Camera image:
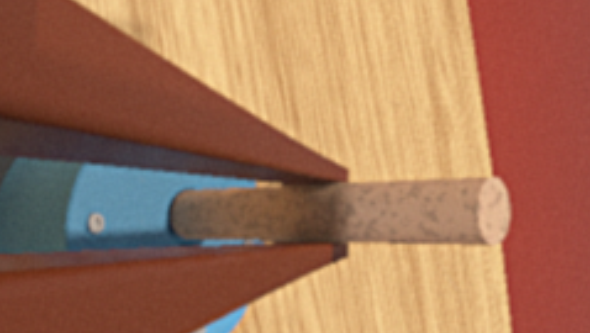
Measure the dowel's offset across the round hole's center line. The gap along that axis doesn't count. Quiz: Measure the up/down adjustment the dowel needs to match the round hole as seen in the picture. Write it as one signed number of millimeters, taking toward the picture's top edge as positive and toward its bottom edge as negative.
-1.0 mm
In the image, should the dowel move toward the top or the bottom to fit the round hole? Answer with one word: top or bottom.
bottom
